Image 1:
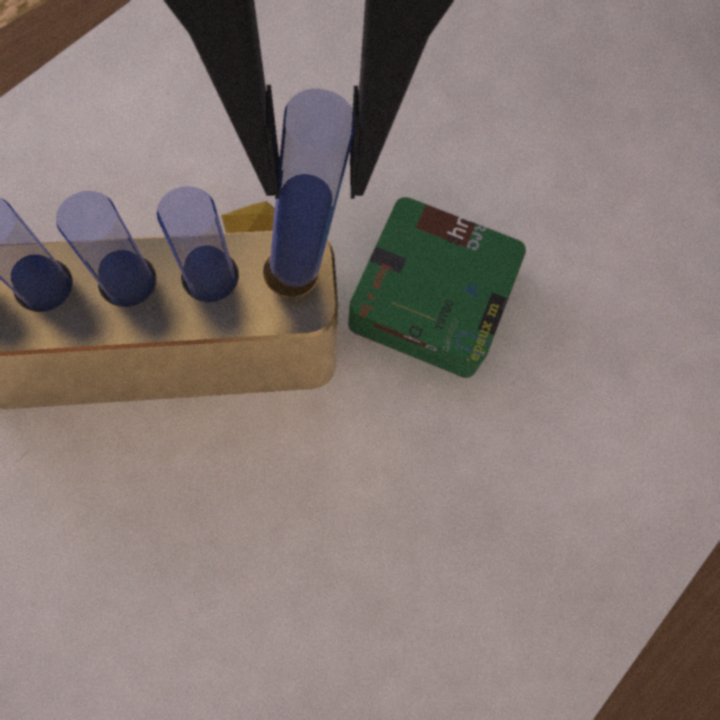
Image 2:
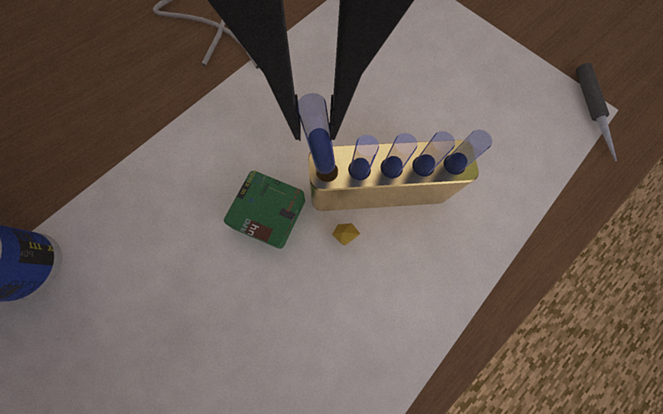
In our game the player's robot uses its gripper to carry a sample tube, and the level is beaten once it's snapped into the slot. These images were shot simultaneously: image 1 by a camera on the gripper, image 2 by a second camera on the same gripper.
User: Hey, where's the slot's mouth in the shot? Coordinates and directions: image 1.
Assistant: (291, 271)
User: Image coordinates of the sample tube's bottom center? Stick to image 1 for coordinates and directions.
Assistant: (294, 264)
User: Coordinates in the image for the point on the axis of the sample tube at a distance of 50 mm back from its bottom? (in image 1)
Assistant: (309, 180)
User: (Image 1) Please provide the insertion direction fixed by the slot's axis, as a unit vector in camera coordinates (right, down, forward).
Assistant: [-0.04, 0.31, 0.95]
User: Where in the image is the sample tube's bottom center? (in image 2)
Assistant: (325, 165)
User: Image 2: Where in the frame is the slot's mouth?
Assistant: (326, 171)
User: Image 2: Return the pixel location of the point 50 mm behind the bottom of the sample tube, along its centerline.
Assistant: (317, 130)
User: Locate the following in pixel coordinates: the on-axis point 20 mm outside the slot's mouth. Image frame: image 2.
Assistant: (327, 160)
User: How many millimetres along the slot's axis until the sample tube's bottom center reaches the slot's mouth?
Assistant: 9 mm
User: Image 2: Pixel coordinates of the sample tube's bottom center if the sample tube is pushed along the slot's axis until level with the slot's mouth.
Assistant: (325, 169)
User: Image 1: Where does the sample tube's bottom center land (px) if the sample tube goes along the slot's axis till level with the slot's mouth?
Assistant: (296, 276)
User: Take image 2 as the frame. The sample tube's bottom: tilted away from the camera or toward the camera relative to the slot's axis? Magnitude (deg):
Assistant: 0°
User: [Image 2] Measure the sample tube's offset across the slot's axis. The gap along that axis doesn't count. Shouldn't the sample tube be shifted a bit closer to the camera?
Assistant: Yes
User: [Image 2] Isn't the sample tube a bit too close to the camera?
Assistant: No
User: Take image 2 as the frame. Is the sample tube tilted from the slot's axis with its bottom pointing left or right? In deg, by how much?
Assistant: Right, 7°
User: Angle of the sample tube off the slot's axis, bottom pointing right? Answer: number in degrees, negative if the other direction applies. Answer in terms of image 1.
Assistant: -7
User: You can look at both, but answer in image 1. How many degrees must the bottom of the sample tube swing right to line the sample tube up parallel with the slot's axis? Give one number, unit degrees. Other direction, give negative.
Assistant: 7
